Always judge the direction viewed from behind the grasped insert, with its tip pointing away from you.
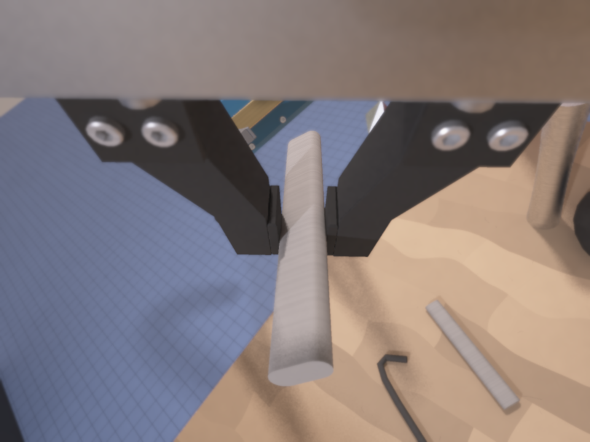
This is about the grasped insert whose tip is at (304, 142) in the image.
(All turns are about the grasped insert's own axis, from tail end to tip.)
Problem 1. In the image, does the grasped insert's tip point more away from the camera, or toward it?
away
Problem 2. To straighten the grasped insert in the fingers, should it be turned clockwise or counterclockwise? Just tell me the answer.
clockwise
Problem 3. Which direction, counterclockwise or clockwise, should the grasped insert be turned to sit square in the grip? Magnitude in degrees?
clockwise, 30°
